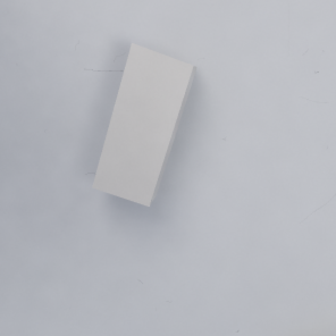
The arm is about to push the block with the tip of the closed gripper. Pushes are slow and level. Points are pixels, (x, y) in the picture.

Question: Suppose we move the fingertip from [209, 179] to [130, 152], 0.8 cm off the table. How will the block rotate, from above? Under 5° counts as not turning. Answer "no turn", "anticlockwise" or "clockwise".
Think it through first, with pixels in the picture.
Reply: In the picture, it goes mostly left.
The center of mass is at [145, 126].
The push's line passes below the center of mass.
Pushing left, below the center of mass, turns it clockwise.
Answer: clockwise
